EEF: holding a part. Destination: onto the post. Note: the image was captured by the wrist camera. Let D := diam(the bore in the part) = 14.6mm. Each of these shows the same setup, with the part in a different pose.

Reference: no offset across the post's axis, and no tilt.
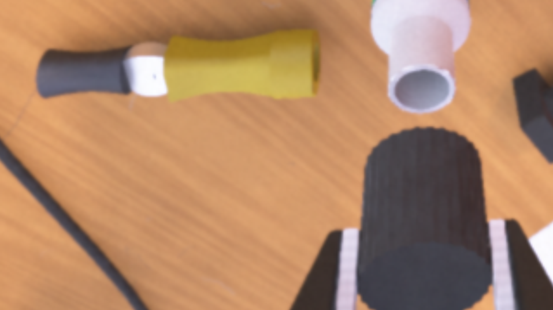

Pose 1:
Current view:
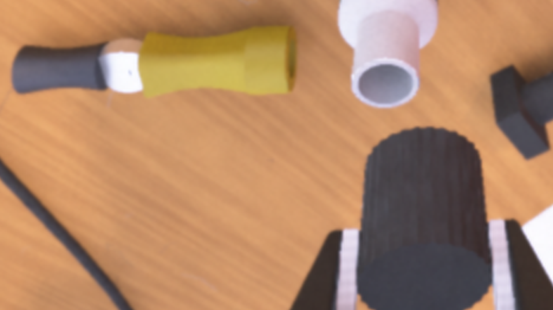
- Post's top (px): (385, 84)
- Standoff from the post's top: 19.2 mm

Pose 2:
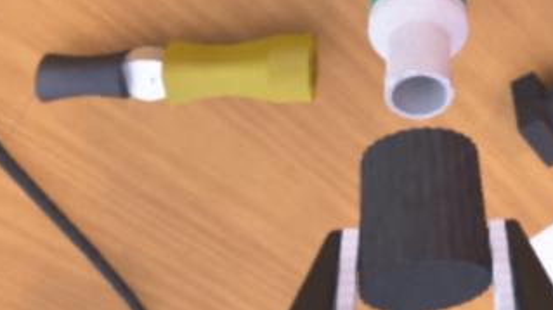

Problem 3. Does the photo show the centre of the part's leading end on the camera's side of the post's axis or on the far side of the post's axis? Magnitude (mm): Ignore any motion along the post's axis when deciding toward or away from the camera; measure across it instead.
3.5 mm to the camera's side
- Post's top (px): (419, 95)
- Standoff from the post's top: 17.2 mm

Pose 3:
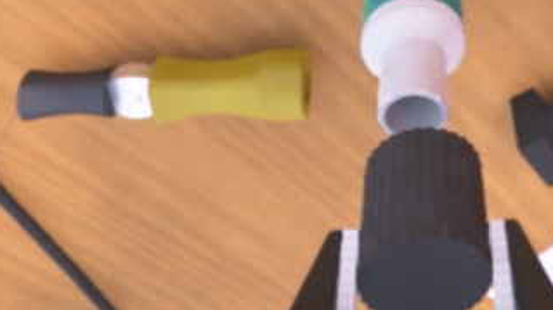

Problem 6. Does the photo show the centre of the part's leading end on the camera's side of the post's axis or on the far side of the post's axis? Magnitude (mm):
1.3 mm to the far side
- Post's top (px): (413, 116)
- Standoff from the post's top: 10.7 mm

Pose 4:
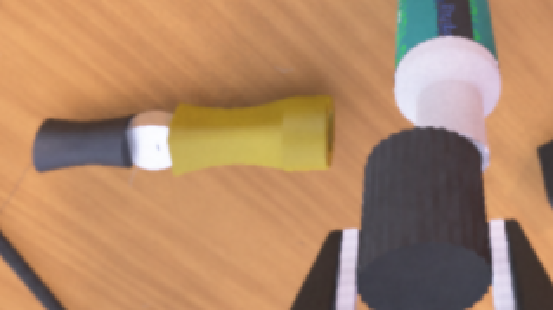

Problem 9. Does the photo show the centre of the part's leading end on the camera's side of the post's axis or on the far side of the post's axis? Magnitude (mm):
2.5 mm to the camera's side
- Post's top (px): (452, 161)
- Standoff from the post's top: 2.9 mm

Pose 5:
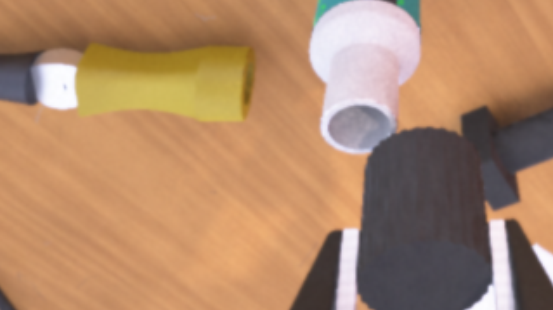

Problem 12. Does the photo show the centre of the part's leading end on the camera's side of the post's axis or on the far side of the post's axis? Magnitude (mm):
5.0 mm to the far side
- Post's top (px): (359, 127)
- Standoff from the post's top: 4.3 mm

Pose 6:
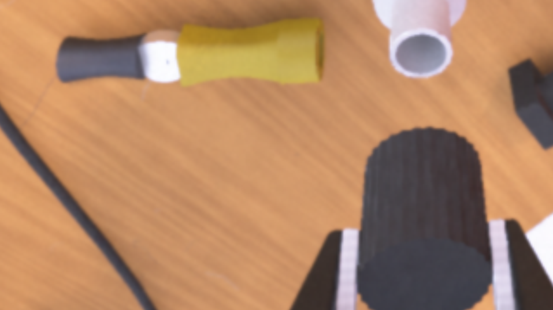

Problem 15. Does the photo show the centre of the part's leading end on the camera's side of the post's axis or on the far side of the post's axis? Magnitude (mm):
0.1 mm to the camera's side
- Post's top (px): (421, 54)
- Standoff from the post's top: 29.2 mm

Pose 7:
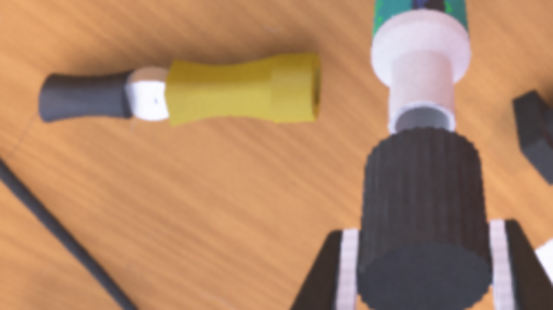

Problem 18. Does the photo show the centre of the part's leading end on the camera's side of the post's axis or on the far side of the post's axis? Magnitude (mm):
6.8 mm to the camera's side
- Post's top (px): (422, 126)
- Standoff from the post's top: 14.6 mm
